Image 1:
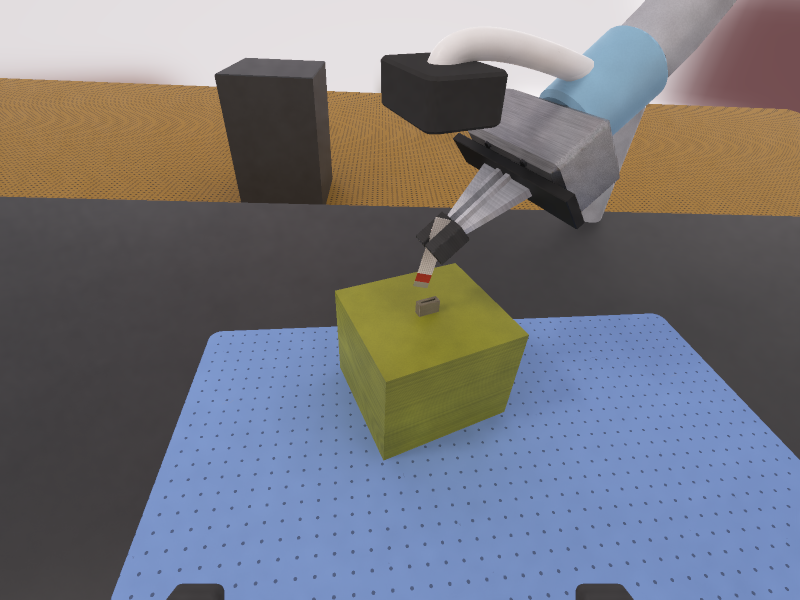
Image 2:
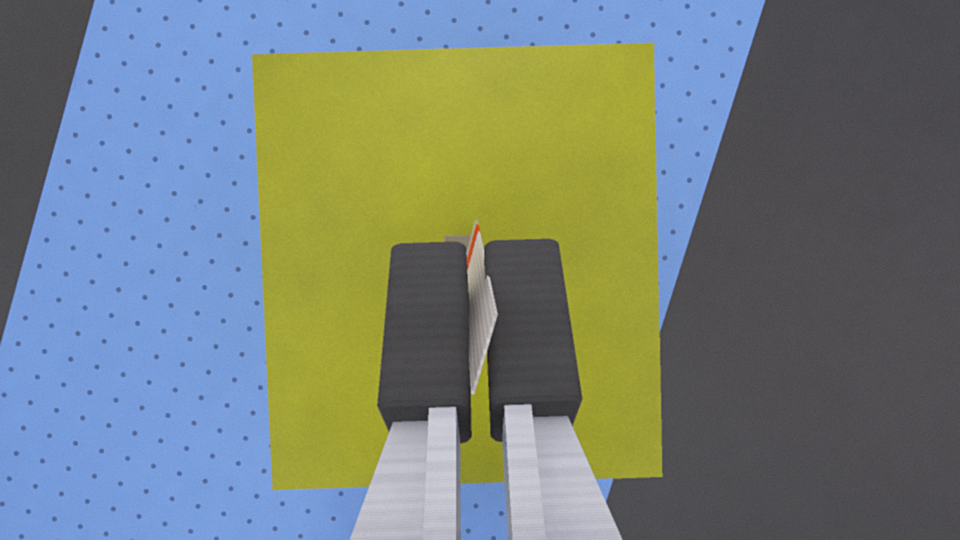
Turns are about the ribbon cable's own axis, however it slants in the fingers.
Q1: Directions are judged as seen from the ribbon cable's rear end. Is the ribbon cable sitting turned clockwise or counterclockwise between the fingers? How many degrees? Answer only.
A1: Clockwise, 16°
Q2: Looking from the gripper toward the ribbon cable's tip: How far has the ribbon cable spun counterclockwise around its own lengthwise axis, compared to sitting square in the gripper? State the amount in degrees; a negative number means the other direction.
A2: -16
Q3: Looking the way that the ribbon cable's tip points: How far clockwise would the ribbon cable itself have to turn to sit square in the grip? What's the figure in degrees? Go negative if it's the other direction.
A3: -16
